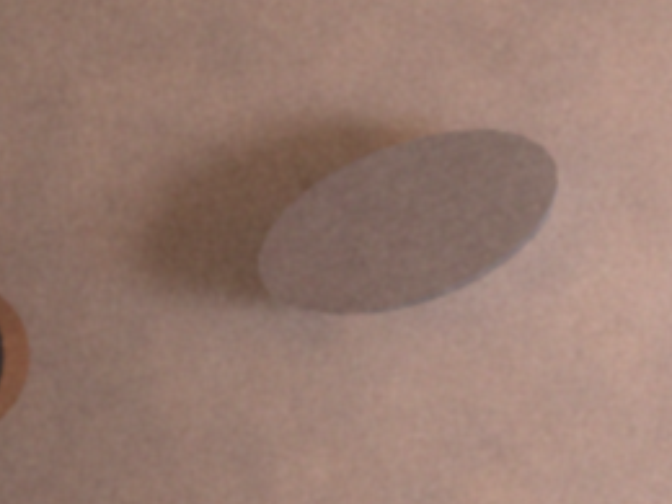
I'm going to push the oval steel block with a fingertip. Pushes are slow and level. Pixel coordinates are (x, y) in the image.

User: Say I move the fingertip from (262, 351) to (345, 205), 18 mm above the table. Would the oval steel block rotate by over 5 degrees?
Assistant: Yes.
